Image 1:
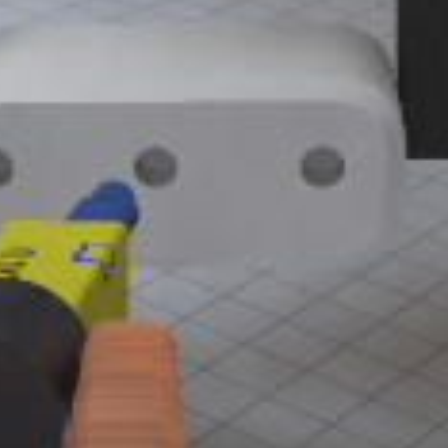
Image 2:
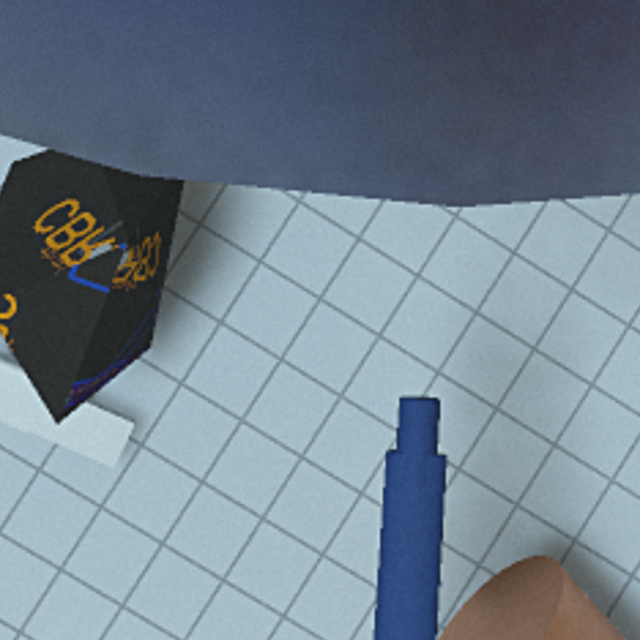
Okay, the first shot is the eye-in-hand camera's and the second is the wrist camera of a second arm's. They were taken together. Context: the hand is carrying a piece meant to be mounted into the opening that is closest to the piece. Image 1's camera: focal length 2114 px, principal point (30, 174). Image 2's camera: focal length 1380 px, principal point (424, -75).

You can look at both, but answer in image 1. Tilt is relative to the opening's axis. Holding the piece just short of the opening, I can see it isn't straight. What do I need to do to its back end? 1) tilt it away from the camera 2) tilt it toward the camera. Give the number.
1
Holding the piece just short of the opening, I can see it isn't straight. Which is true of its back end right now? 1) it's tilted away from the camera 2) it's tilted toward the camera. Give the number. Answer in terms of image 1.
2
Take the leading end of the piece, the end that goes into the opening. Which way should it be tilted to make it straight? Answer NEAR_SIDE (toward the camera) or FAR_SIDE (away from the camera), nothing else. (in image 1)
NEAR_SIDE
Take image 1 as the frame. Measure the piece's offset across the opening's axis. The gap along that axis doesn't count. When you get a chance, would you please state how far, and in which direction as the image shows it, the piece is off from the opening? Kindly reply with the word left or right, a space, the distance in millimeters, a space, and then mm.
left 3.7 mm
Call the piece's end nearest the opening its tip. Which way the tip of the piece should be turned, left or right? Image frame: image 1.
It should be turned to the left.
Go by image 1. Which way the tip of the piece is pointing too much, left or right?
It points too much to the right.
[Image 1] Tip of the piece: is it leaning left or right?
Right.
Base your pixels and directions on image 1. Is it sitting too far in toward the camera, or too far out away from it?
Too far in toward the camera
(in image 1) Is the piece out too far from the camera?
No
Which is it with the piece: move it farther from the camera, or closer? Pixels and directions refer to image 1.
Move it farther from the camera, 5.2 mm.
